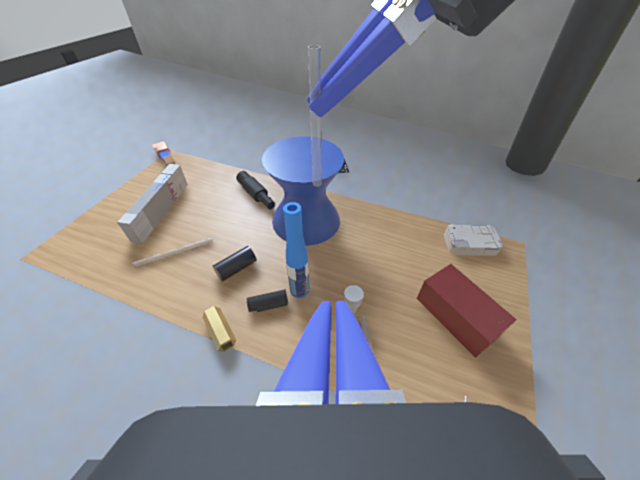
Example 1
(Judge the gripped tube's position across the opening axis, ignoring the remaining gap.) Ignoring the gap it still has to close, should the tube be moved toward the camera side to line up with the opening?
No
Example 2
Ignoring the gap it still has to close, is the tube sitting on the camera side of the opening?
Yes
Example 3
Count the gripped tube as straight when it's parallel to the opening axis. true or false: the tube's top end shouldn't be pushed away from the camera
true
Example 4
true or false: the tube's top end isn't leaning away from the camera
false
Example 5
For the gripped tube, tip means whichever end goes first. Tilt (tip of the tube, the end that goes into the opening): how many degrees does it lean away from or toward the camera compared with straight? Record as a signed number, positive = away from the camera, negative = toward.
-3°
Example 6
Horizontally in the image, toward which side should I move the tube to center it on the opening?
The left.
